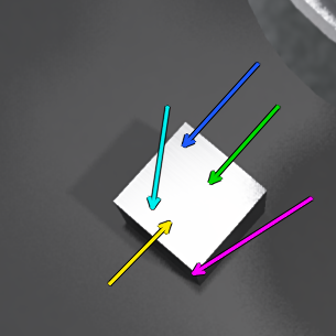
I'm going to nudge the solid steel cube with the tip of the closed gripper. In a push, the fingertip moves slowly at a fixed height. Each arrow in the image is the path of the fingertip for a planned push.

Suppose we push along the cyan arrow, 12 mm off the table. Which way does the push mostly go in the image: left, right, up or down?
down

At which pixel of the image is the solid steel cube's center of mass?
(192, 207)

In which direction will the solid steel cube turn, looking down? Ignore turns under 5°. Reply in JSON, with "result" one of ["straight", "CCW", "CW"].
{"result": "CCW"}
